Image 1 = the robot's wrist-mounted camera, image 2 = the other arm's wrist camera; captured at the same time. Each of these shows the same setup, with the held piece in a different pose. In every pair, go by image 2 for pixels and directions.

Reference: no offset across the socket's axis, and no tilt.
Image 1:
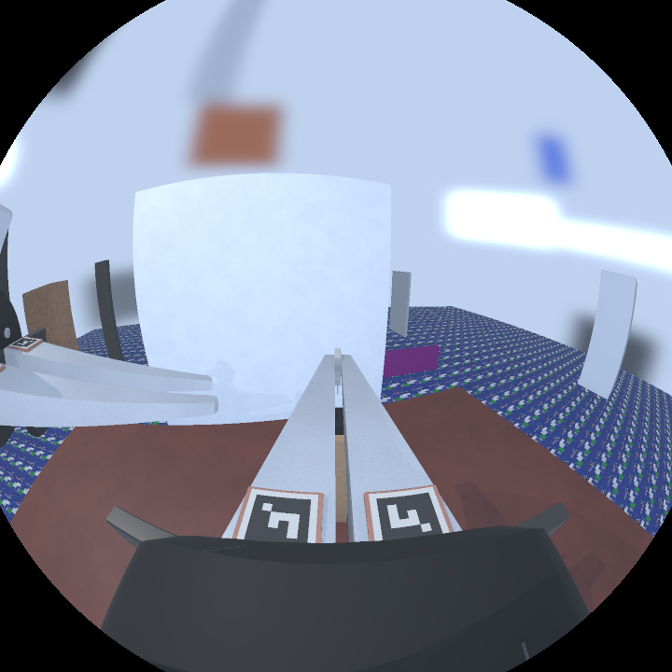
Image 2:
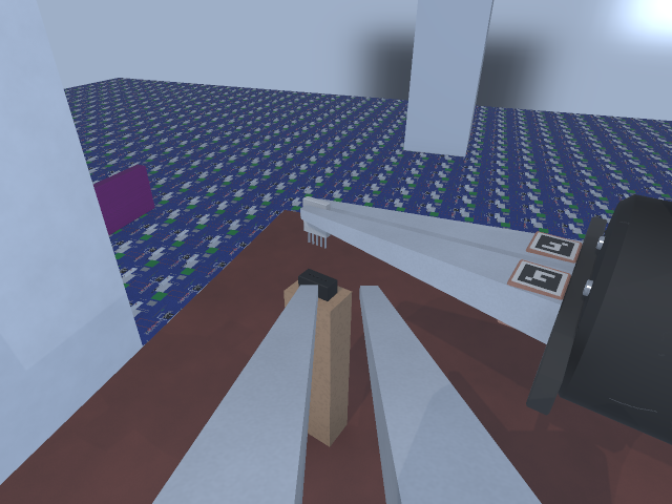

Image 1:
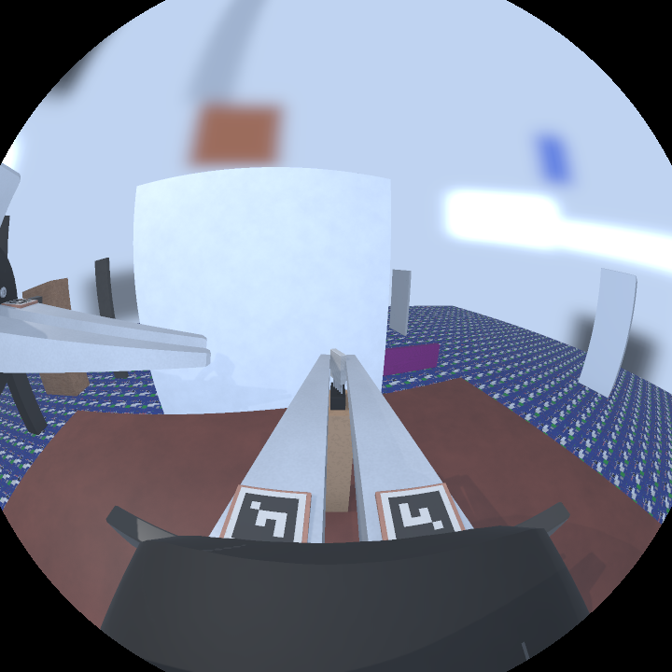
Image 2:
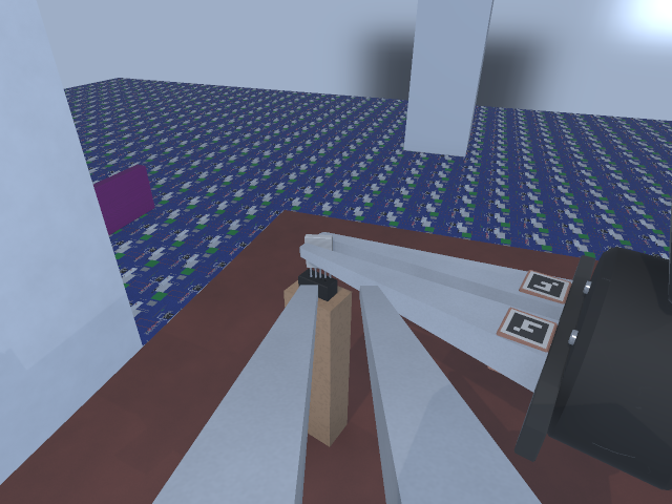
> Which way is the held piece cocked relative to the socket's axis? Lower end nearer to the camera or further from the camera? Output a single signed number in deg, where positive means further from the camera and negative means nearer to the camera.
-1
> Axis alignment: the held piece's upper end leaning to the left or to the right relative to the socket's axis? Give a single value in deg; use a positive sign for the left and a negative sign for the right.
2
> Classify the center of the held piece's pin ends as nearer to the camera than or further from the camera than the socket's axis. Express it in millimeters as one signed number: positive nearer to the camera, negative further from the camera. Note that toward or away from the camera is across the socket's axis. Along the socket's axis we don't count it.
1.3
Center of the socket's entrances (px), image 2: (317, 277)
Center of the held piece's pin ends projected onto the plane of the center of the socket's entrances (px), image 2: (320, 278)
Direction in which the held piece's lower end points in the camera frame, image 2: [0.03, 0.87, 0.50]

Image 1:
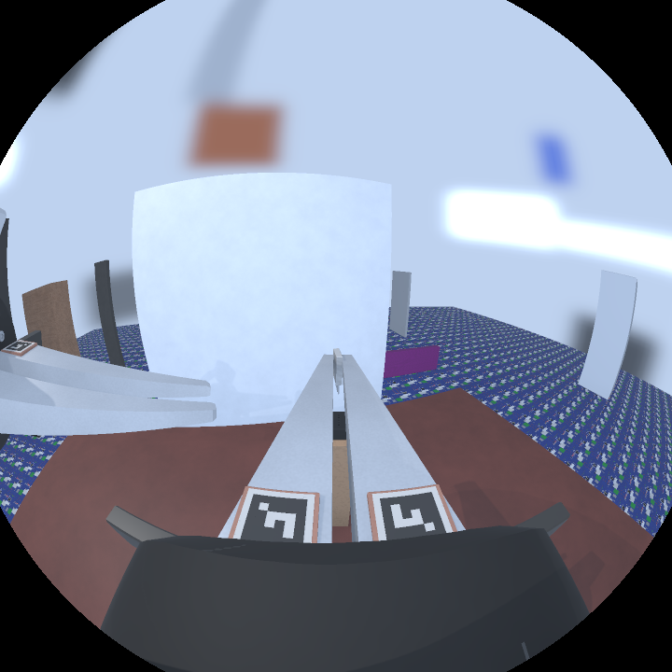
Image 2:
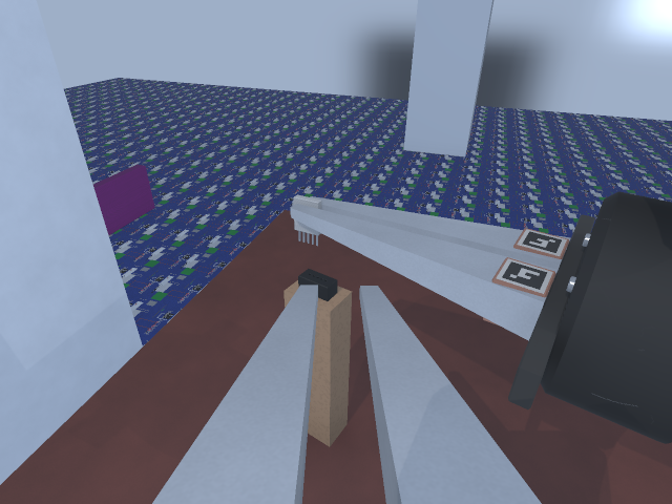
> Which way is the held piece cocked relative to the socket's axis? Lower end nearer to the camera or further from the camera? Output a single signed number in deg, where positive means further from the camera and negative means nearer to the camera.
0
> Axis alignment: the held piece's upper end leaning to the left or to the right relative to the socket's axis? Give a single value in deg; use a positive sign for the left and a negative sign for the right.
0
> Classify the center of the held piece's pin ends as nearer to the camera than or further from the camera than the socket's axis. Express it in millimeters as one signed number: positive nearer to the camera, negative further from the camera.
-1.7
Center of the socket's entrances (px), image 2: (317, 277)
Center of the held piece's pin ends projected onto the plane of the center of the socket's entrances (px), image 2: (309, 275)
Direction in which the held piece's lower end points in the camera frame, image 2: [-0.01, 0.86, 0.51]

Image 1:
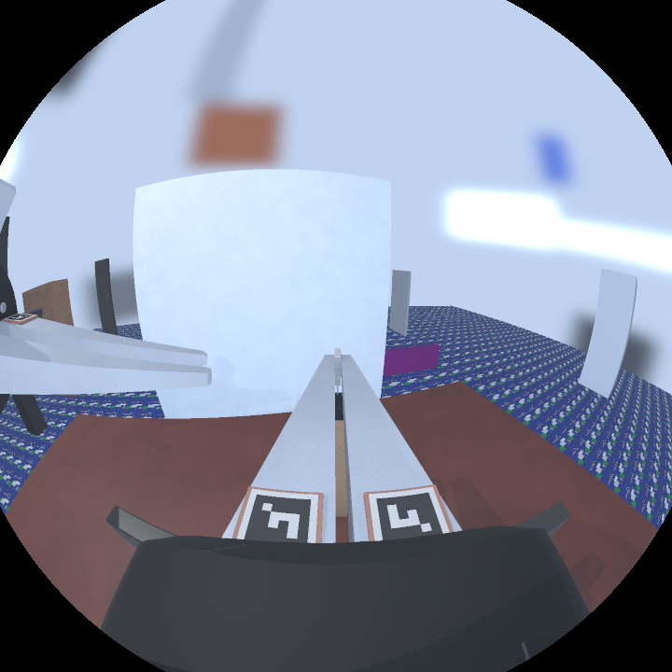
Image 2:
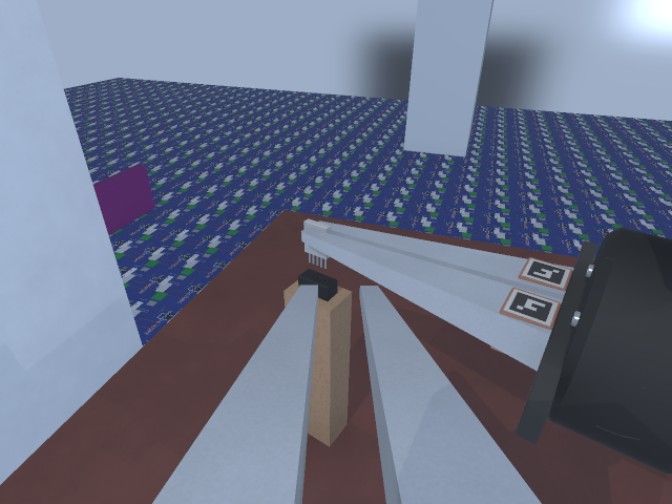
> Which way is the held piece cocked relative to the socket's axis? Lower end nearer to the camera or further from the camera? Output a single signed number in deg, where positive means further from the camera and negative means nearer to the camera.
0
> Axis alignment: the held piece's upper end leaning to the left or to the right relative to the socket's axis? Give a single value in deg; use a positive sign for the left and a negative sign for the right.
0
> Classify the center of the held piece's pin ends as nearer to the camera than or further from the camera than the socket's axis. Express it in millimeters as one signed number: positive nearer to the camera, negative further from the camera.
0.0
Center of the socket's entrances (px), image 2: (317, 277)
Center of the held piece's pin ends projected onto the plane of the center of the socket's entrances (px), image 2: (317, 277)
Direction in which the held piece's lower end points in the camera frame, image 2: [-0.01, 0.86, 0.52]

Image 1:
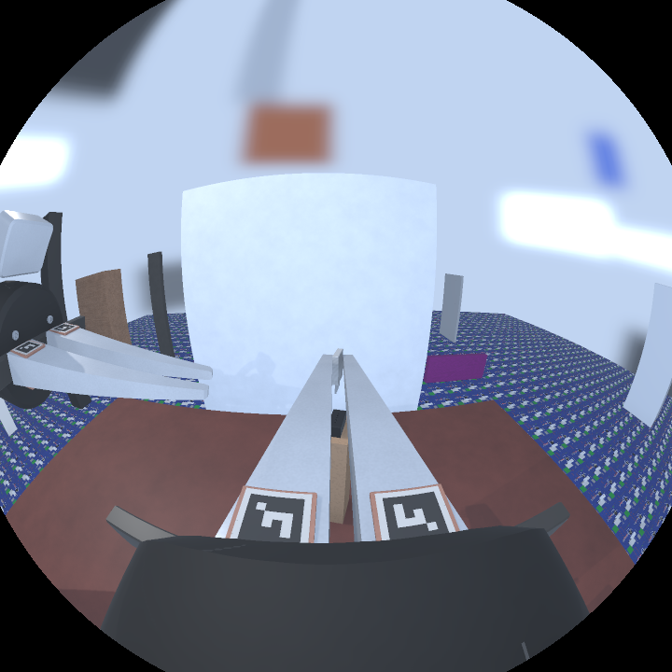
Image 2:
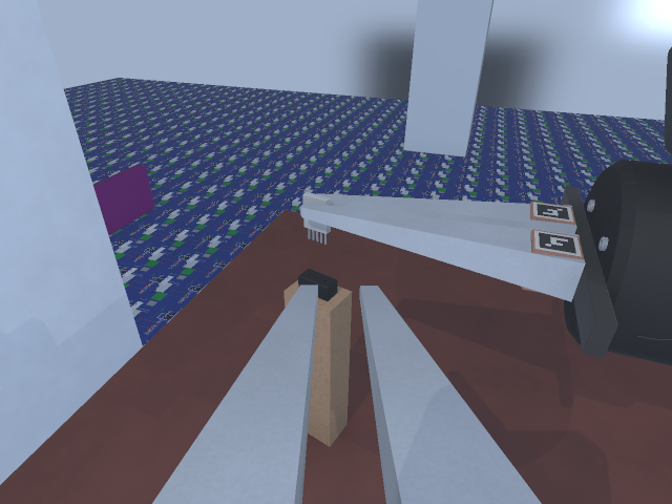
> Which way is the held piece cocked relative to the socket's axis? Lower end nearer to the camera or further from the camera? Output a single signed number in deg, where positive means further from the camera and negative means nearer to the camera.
0
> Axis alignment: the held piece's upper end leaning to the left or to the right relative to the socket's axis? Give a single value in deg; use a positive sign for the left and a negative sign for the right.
0
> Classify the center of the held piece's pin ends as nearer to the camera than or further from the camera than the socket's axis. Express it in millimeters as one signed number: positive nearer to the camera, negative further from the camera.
0.0
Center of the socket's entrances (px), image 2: (317, 277)
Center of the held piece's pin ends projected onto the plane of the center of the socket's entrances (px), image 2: (317, 277)
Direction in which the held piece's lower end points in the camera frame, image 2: [0.00, 0.86, 0.51]

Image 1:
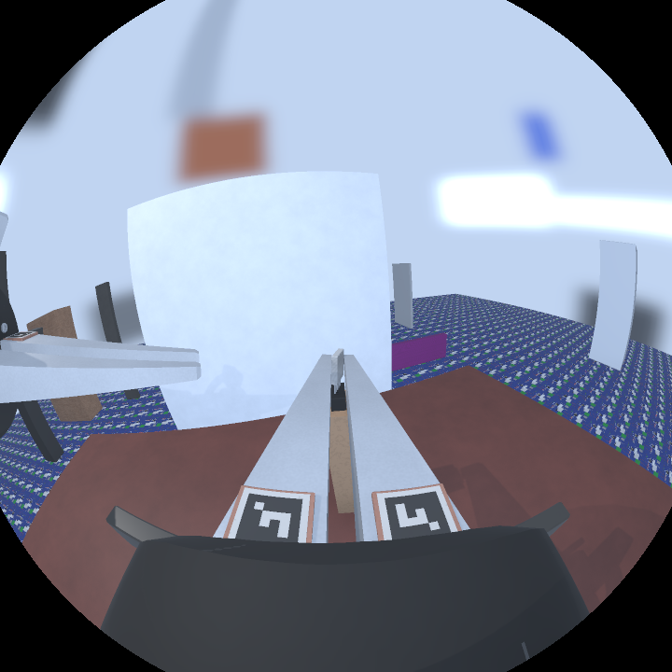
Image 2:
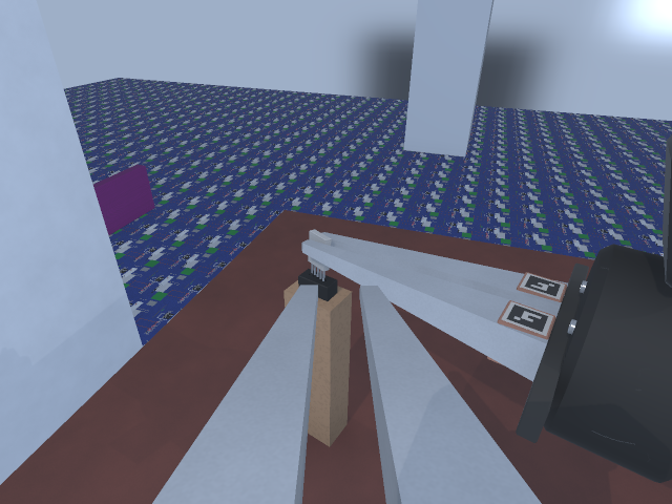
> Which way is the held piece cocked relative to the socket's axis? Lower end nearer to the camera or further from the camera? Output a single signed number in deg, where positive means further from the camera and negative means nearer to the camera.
-5
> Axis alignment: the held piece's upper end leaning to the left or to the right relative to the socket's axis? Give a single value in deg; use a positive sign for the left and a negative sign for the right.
-4
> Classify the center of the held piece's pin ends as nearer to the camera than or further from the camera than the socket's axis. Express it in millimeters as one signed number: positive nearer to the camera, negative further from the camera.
0.0
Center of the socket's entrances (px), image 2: (317, 277)
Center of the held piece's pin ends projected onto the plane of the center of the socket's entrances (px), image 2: (317, 277)
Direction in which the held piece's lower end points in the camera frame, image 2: [-0.07, 0.89, 0.44]
